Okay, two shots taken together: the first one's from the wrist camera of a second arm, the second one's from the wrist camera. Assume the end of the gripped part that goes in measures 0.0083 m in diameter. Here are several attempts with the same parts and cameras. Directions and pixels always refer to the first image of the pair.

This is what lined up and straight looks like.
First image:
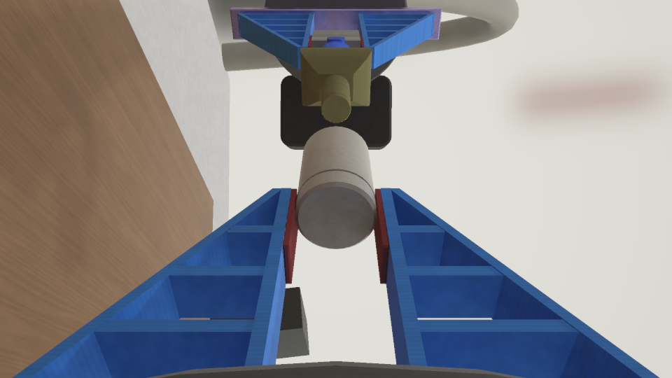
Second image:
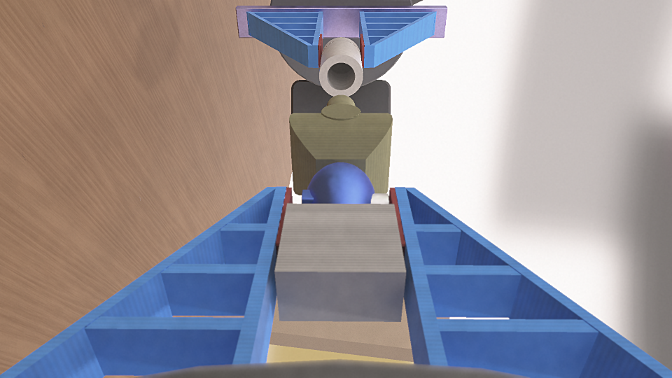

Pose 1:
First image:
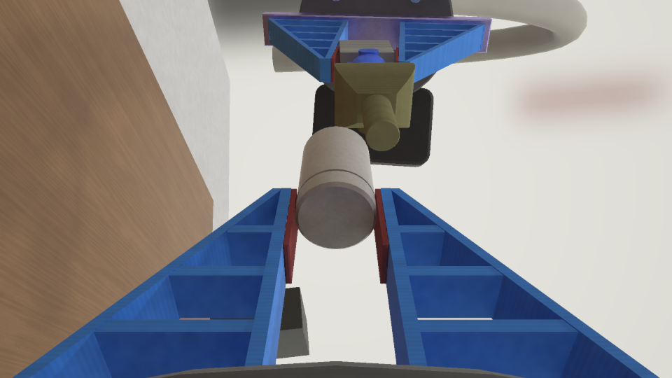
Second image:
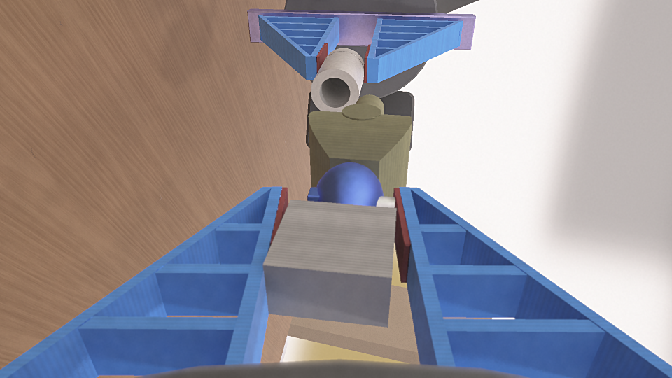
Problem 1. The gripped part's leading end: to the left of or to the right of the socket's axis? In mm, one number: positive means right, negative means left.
11.3
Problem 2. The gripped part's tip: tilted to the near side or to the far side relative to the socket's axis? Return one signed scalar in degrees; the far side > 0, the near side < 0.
0.2
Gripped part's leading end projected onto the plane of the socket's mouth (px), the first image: (386, 155)
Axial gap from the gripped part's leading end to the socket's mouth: 10.0 mm

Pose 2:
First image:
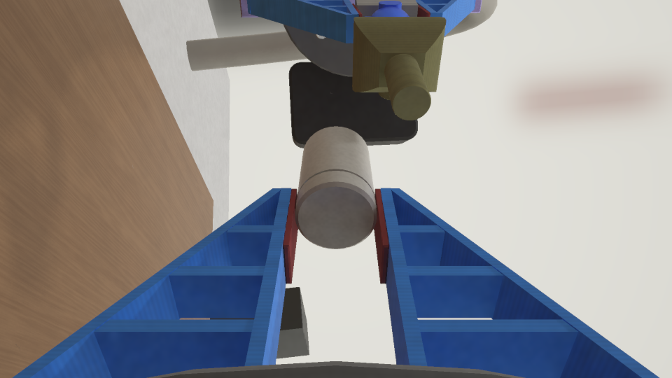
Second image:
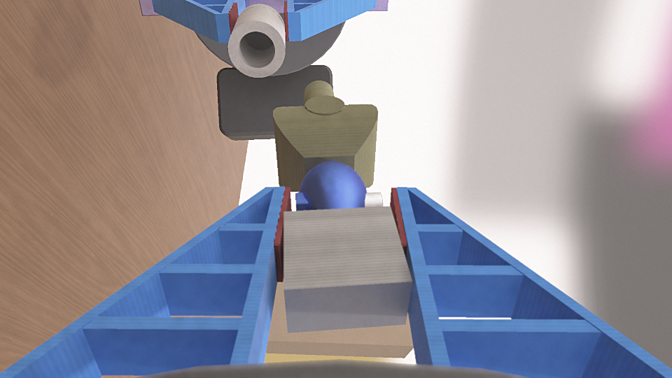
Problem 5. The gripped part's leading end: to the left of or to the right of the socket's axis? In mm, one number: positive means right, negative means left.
18.0
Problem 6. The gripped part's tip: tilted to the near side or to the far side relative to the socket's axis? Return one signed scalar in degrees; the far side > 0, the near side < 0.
5.0
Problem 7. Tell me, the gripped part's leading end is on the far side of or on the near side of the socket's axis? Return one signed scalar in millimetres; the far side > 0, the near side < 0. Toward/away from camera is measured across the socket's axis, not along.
-9.1
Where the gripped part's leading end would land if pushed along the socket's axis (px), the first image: (412, 104)
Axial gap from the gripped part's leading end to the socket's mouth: 0.5 mm

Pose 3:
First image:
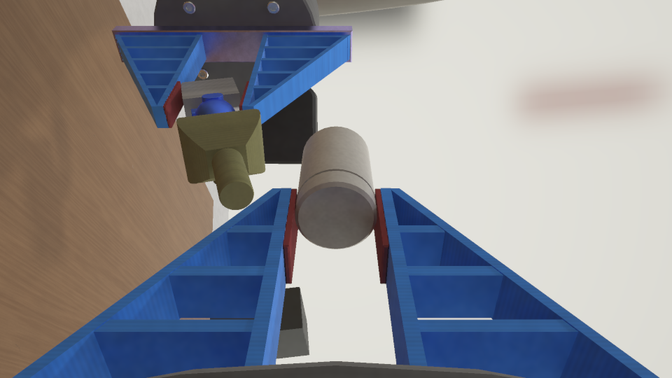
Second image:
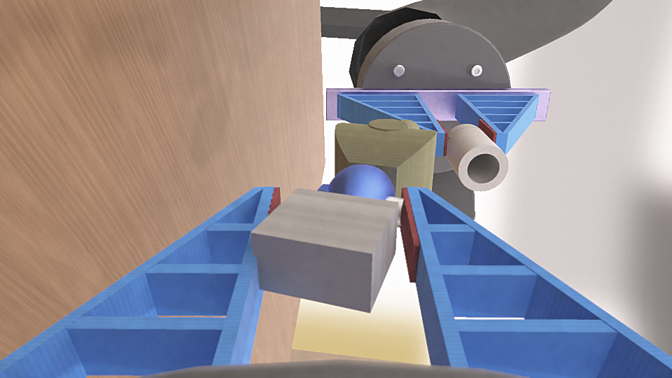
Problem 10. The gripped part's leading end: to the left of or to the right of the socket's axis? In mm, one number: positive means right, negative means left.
-20.7
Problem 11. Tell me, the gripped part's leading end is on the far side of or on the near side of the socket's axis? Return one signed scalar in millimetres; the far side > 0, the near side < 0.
16.1
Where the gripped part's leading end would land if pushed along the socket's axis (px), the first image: (235, 199)
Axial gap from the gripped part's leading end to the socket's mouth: 1.4 mm
